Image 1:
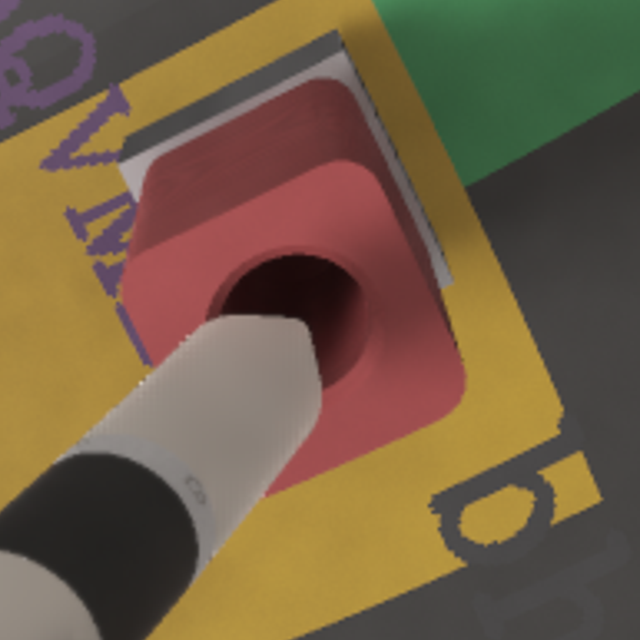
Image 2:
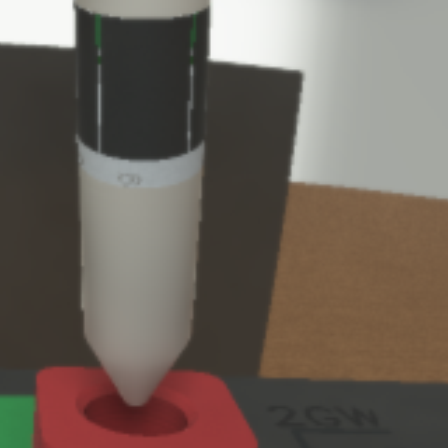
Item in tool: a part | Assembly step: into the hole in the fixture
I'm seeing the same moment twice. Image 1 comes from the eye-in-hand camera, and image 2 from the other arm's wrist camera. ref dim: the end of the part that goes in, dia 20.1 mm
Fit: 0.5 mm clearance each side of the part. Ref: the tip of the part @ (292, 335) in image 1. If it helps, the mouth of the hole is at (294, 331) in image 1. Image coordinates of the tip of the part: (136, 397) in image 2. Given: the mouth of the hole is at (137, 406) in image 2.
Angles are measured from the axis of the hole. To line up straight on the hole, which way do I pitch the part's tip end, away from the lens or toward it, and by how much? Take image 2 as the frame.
Toward the lens, 20°
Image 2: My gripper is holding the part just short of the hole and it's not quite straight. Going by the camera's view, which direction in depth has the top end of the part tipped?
Toward the camera
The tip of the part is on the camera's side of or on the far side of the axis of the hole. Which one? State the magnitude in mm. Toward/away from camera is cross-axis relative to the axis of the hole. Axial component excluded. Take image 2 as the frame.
0.3 mm to the camera's side
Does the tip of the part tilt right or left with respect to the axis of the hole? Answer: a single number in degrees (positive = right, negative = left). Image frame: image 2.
4
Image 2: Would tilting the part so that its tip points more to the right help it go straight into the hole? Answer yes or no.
no
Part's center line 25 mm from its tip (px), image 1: (226, 410)
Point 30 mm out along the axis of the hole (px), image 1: (299, 423)
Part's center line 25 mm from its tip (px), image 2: (138, 298)
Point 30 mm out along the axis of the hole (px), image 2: (153, 264)
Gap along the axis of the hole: 2.2 mm
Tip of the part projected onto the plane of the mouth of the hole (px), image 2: (134, 407)
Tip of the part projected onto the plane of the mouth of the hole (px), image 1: (292, 329)
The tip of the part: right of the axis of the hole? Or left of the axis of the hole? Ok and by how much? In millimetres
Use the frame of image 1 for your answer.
0.3 mm left
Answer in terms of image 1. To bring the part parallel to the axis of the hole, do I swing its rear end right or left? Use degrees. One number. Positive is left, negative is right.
-20
